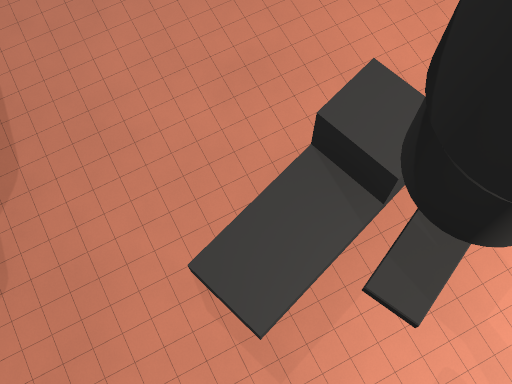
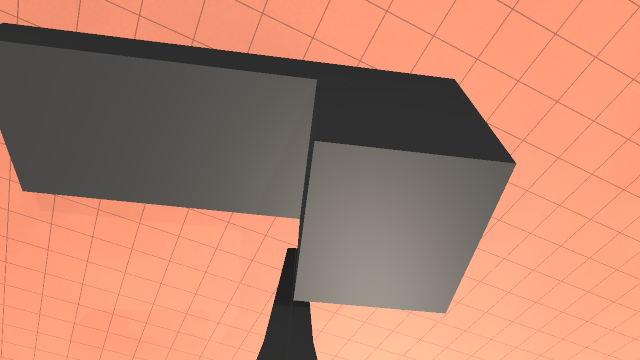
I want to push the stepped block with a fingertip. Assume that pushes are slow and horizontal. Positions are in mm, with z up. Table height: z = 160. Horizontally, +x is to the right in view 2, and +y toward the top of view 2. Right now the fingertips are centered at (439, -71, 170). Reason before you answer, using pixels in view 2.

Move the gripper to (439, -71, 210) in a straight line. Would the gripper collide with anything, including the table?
Path of the gripper's tip: (296, 258) to (289, 351)
Height above the table: 10 mm to 50 mm
Nothing is in the way.
Answer: No
